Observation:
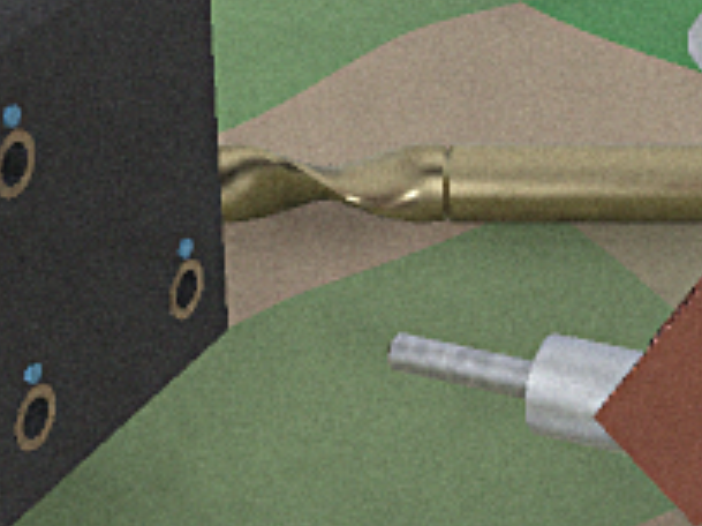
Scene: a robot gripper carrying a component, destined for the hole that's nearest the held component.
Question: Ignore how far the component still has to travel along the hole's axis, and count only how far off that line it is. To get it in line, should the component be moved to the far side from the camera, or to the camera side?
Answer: To the camera side, 9.1 mm.
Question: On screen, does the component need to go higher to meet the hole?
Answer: Yes
